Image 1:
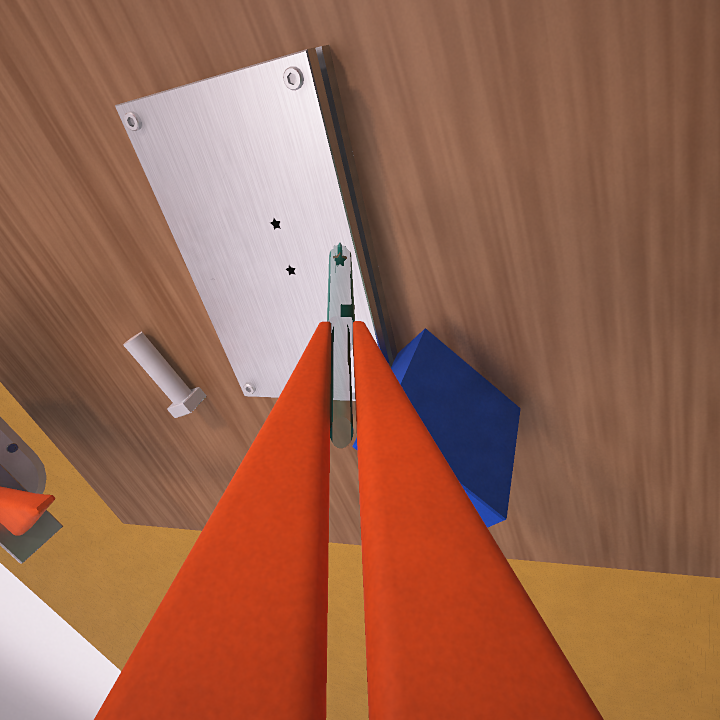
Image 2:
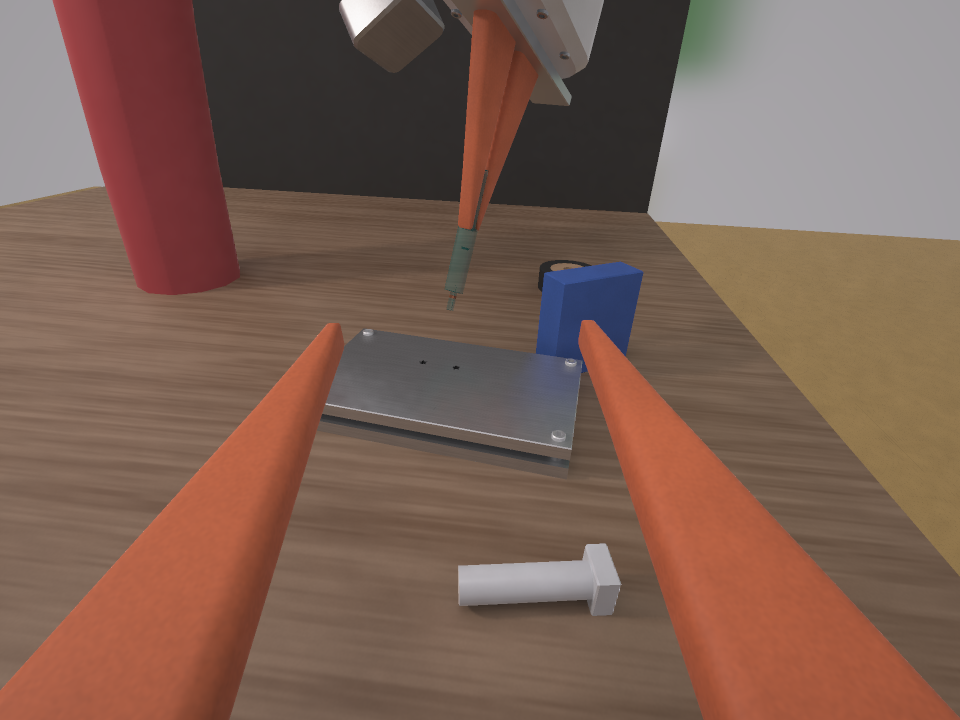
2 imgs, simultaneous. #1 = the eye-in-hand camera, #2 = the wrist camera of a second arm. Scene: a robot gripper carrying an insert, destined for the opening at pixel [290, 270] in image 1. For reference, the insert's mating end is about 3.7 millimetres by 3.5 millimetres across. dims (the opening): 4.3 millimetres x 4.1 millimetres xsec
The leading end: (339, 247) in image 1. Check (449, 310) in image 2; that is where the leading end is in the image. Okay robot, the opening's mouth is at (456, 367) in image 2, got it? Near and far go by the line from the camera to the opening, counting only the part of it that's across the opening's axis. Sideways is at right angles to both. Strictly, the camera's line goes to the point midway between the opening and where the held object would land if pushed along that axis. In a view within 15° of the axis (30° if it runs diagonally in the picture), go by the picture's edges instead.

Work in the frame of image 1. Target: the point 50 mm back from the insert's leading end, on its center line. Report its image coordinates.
(340, 359)
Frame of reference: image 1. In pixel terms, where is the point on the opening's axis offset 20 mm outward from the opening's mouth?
(262, 297)
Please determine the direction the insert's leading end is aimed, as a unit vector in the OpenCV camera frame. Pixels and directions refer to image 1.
[-0.04, -0.63, 0.78]
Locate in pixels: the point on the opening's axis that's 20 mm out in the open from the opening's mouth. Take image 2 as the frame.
(456, 329)
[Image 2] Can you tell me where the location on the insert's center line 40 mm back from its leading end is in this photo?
(467, 231)
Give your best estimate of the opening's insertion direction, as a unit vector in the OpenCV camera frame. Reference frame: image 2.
[-0.04, 0.87, 0.49]
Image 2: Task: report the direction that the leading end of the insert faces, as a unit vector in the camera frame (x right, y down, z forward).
[-0.23, 0.95, 0.18]
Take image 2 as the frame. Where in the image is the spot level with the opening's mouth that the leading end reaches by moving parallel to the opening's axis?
(449, 337)
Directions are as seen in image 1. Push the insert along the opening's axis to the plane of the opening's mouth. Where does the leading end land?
(358, 227)
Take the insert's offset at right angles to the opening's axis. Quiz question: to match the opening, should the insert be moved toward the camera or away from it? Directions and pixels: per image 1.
Away from it
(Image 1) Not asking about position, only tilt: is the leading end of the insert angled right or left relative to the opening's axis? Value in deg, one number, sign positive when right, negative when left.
-17
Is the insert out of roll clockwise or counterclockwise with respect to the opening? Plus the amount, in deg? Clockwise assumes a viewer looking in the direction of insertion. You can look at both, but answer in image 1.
Hard to tell from this view: probably between 37° clockwise and 10° clockwise. A closer look or another angle would help.
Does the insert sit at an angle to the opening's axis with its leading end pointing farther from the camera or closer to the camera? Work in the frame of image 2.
Closer
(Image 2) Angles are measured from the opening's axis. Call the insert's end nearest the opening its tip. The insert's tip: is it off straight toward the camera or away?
Toward, by 18°.
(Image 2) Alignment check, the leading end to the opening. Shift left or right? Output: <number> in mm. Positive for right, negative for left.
3.6
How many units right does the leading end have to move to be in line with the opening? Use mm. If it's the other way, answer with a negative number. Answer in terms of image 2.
3.6
